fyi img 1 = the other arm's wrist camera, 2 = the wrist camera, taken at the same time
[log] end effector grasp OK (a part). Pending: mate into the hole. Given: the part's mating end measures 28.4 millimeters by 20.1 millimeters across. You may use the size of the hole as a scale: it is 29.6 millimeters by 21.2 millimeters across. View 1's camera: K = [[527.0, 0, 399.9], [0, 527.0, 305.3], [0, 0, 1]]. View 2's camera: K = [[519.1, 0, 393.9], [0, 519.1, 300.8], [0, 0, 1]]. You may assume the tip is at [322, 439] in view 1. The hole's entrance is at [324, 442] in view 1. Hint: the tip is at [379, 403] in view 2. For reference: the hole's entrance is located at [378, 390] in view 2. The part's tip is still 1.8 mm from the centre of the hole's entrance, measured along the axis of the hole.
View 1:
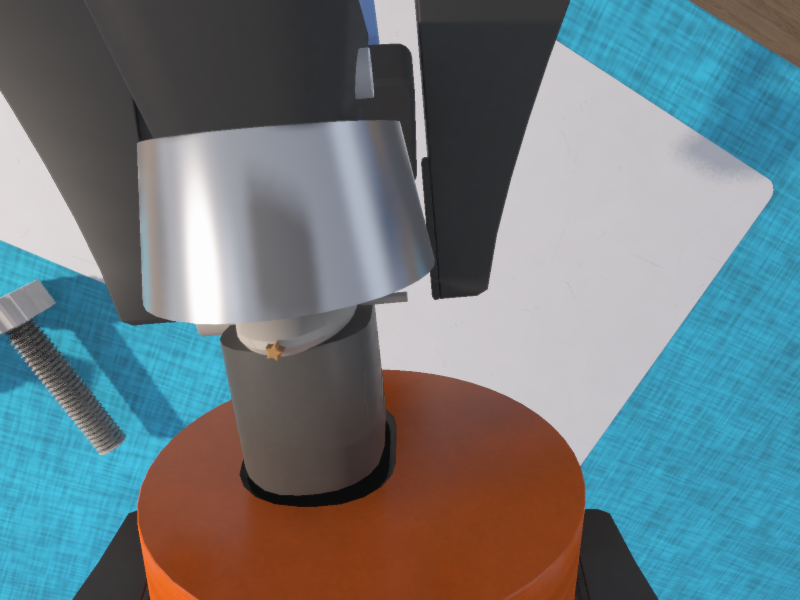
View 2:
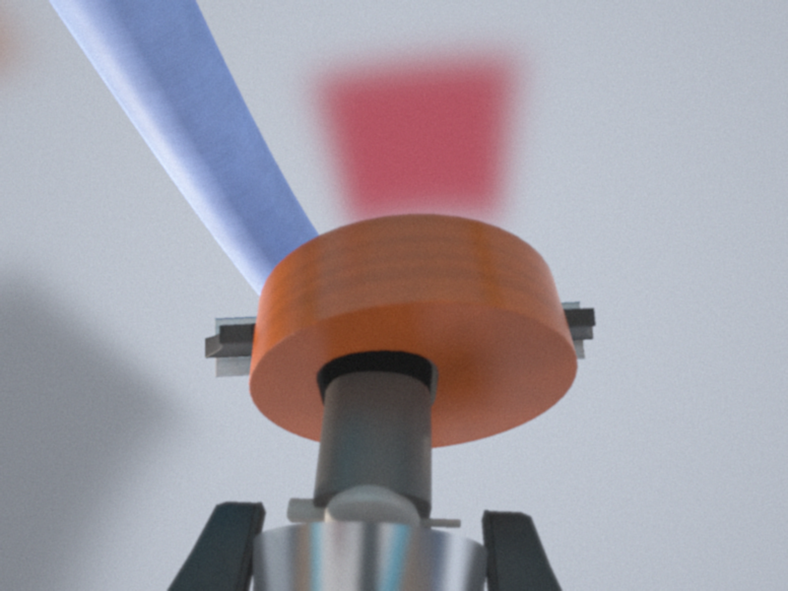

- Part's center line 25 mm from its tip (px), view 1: [299, 285]
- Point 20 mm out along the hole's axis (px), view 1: [318, 325]
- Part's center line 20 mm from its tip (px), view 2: [373, 508]
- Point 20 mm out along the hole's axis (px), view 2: [382, 494]
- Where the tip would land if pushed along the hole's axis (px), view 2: [379, 395]
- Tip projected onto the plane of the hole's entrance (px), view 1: [322, 450]
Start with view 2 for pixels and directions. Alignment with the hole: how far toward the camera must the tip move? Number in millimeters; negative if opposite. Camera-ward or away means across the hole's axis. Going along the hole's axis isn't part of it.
+2.1
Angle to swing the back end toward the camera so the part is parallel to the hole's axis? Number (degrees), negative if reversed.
0
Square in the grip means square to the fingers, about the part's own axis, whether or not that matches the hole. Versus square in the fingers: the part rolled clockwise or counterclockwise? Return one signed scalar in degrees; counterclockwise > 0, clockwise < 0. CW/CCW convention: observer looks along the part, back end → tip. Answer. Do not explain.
0
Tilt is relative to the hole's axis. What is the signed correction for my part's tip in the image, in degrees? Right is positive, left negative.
-5°
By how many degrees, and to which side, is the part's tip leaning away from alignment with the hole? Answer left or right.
5 degrees, right
